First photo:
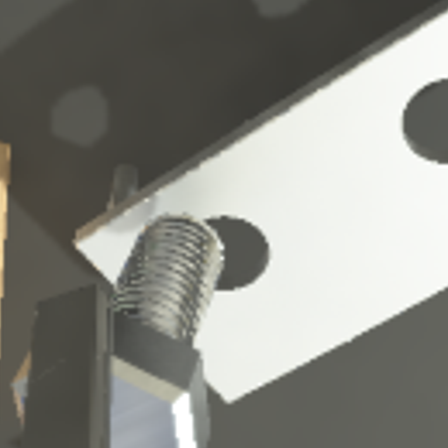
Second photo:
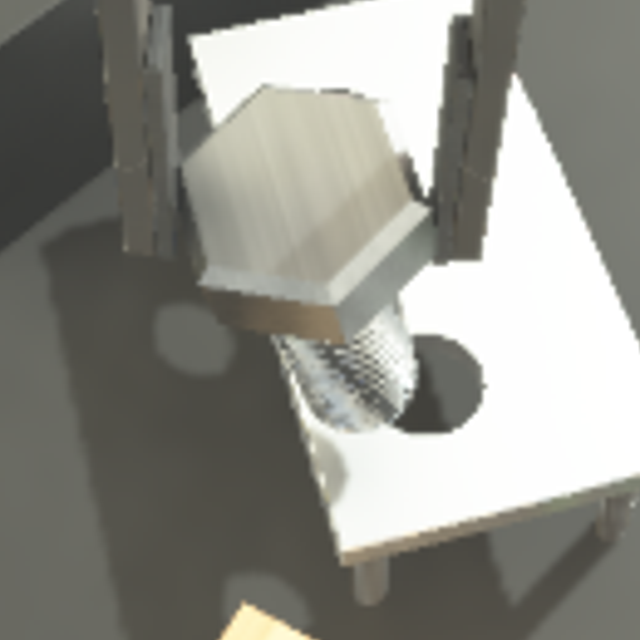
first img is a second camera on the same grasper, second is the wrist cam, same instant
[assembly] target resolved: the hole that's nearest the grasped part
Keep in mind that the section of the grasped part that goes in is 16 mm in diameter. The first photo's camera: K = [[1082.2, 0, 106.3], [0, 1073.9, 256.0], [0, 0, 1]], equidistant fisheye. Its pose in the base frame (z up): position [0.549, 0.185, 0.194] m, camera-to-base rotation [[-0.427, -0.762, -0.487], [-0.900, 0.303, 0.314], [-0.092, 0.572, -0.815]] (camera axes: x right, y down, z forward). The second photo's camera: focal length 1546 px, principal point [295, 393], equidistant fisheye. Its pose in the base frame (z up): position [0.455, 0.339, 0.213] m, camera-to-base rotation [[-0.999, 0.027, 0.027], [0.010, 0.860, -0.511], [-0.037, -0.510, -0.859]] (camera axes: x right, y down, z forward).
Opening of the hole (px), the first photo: [224, 254]
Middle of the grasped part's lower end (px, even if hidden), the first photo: [181, 250]
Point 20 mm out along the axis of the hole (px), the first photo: [224, 320]
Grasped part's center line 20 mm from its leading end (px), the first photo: [155, 311]
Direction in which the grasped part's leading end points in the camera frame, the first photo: [0.26, -0.50, 0.82]
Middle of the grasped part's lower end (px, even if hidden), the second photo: [359, 380]
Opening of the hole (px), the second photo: [425, 383]
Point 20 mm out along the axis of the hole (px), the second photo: [430, 303]
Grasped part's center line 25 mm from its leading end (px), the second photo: [332, 297]
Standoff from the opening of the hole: 9 mm
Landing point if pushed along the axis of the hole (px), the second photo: [359, 413]
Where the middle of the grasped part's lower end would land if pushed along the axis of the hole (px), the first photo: [182, 223]
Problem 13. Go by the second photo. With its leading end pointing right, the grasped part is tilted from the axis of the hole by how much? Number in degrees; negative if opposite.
7
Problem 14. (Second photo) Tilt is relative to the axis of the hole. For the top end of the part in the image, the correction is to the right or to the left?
right
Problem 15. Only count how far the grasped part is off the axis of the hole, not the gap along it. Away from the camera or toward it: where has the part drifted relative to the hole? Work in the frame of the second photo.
Toward it
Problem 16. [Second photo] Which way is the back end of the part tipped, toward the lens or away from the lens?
Toward the lens
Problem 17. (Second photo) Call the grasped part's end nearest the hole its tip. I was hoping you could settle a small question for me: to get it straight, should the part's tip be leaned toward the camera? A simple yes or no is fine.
Yes
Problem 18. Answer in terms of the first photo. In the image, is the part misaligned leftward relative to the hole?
Yes
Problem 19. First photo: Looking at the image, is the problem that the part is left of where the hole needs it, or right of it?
It's left of it.
